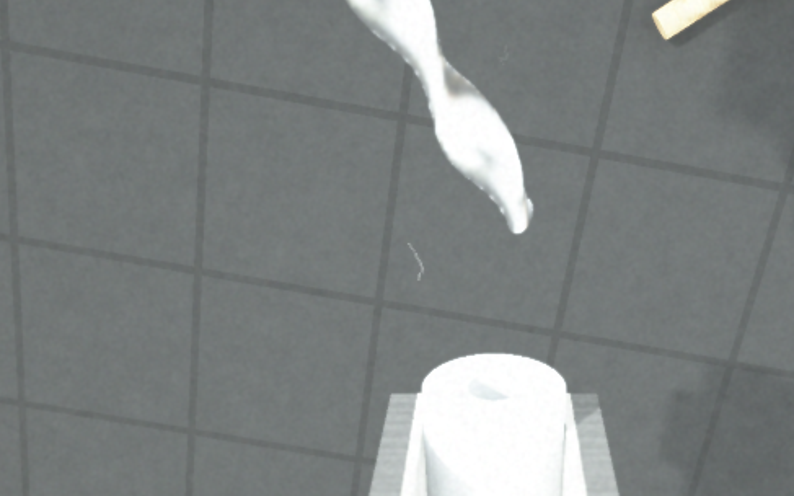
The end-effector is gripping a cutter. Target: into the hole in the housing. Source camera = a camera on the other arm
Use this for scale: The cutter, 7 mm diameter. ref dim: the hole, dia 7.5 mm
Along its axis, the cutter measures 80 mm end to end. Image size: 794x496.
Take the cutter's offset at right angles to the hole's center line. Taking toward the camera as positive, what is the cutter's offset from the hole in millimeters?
8.0 mm
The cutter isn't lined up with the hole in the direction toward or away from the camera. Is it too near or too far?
Too near
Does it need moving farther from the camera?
Yes.
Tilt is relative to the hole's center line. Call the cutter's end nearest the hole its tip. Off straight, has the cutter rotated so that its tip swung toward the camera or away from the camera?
Away from the camera
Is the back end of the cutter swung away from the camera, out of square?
No
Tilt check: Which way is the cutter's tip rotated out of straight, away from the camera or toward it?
The tip is rotated 15° away from the camera.
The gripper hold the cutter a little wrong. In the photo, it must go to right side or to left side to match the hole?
Left side
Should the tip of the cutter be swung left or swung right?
It should be swung left.
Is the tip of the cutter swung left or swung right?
It's swung right.
